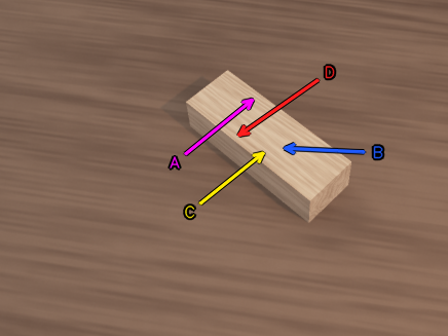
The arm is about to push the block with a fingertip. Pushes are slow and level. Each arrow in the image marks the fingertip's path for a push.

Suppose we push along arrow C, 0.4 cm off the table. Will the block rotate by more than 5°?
No.
